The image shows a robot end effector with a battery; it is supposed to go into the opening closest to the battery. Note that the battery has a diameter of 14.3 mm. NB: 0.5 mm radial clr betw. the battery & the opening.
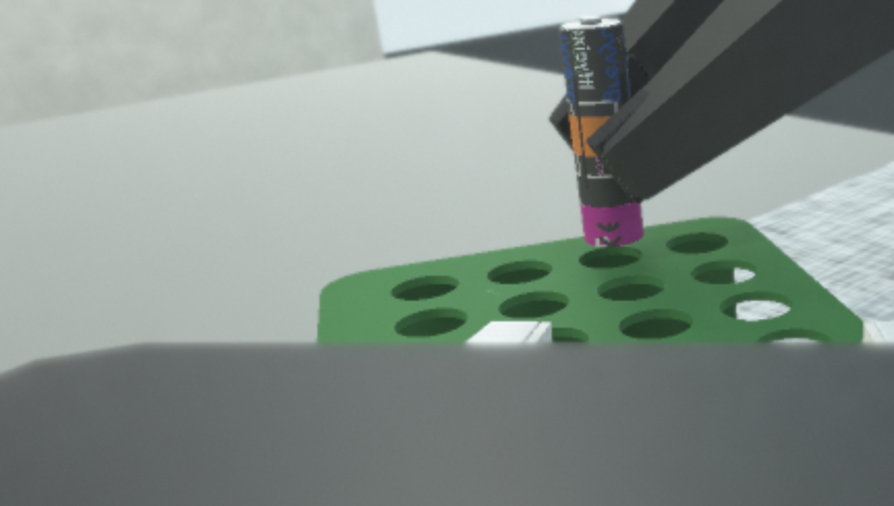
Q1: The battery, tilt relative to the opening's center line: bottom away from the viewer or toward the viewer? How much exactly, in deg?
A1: 0.0°
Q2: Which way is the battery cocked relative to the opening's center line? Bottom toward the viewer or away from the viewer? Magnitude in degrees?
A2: 0.0°
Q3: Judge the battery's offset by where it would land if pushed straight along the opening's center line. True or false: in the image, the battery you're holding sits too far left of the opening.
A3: False
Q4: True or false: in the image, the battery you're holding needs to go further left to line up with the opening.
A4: True
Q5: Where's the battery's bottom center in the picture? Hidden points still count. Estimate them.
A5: (614, 238)
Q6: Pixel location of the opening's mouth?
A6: (610, 257)
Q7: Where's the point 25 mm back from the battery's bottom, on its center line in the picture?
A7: (603, 135)
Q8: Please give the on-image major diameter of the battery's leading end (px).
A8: 60 px
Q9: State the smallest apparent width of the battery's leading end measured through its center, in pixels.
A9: 19 px
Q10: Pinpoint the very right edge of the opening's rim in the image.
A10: (642, 253)
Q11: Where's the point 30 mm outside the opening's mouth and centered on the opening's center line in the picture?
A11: (596, 134)
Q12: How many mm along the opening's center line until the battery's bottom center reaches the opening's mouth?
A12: 5 mm
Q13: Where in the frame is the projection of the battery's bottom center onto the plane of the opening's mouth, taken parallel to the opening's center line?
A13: (616, 256)
